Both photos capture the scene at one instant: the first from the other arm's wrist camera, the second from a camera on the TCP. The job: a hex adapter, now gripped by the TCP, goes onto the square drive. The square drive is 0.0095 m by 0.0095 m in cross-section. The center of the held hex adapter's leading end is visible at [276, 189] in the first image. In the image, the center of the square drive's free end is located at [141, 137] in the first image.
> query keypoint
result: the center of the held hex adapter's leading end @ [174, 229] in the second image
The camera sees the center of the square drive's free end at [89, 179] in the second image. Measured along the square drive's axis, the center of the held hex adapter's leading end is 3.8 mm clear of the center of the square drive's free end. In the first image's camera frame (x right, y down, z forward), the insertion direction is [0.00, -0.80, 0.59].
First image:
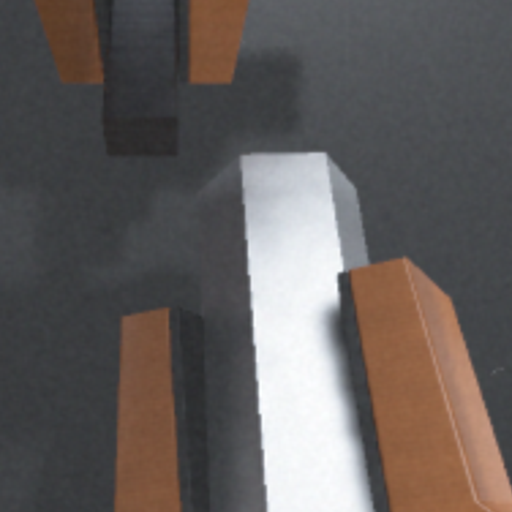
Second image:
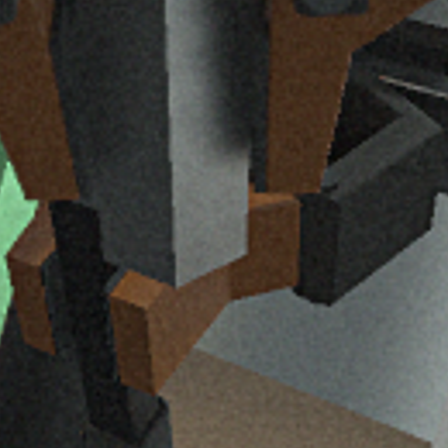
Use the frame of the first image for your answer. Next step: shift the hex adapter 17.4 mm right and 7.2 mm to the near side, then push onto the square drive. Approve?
Not yet. That move goes the wrong way. Move the hex adapter 17.4 mm left and 7.2 mm to the near side. Then slide it straight on.
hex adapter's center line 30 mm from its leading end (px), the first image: [301, 425]
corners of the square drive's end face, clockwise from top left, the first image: [101, 116], [178, 116], [178, 156], [107, 156]
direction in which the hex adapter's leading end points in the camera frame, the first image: [-0.03, -0.80, 0.61]
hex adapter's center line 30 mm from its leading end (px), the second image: [167, 43]
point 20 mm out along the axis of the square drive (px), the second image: [72, 68]
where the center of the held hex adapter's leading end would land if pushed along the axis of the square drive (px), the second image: [175, 248]
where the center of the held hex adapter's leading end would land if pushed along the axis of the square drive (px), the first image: [274, 164]
